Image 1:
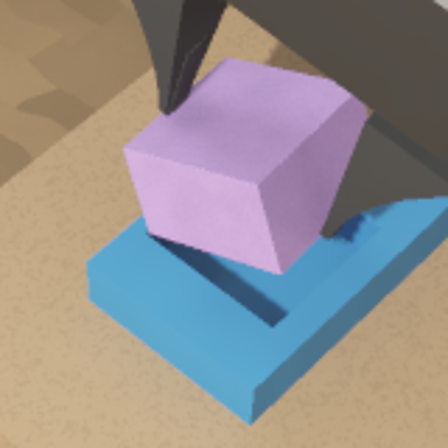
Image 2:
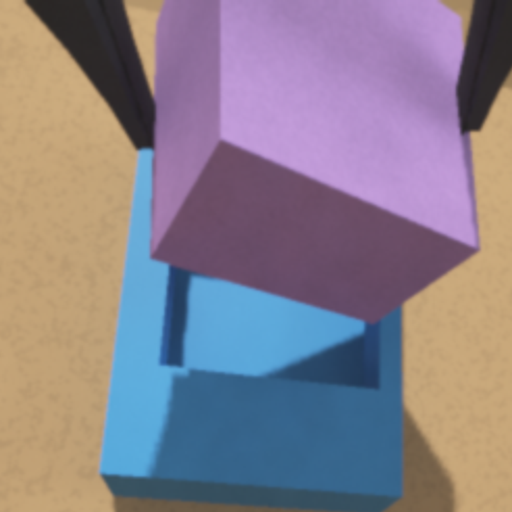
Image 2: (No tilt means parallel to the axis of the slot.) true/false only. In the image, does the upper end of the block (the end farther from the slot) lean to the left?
false
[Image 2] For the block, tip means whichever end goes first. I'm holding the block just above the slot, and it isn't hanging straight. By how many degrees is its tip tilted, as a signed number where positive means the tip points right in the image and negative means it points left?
-21.5°
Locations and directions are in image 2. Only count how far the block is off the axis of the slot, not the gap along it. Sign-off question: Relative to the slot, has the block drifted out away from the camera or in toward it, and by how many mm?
Out away from the camera, 6 mm
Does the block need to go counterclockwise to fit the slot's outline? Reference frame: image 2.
No
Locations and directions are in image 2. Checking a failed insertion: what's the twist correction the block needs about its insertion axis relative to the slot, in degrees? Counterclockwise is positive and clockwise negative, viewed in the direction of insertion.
-4.4°
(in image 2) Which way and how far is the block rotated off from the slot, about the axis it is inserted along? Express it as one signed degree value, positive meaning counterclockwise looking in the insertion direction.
+4.4°
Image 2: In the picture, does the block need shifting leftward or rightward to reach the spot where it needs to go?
It needs shifting rightward.
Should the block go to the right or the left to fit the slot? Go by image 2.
It should go to the right.
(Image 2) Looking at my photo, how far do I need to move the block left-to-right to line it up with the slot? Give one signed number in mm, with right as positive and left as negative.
+4 mm
